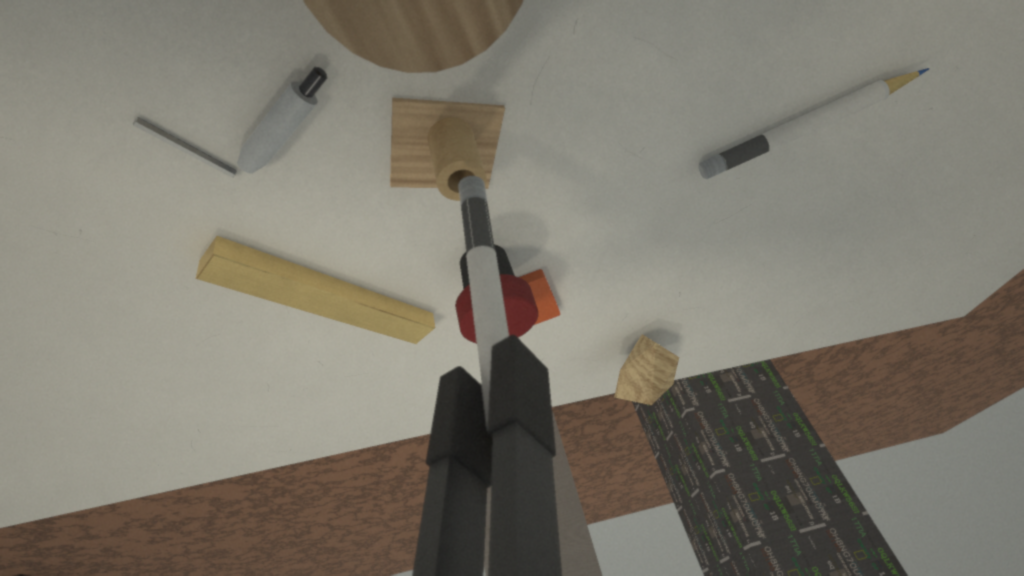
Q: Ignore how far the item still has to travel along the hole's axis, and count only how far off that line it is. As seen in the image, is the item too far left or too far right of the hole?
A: Too far right
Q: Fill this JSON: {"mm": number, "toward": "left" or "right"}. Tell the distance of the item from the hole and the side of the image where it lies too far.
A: {"mm": 3.2, "toward": "right"}
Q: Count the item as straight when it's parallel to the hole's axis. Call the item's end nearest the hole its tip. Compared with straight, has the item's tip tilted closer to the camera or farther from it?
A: Closer to the camera.
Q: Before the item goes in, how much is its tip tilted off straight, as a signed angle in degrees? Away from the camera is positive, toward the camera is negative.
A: -4.5°
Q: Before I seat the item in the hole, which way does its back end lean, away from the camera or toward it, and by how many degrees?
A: Away from the camera, by 4.5 degrees.
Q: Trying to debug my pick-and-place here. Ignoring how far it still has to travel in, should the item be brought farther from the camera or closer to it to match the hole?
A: Farther
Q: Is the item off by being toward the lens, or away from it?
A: Toward the lens, 6.1 mm.
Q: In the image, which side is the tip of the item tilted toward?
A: Right
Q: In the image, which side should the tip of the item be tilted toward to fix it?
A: Left
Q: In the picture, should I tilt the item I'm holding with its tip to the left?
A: Yes
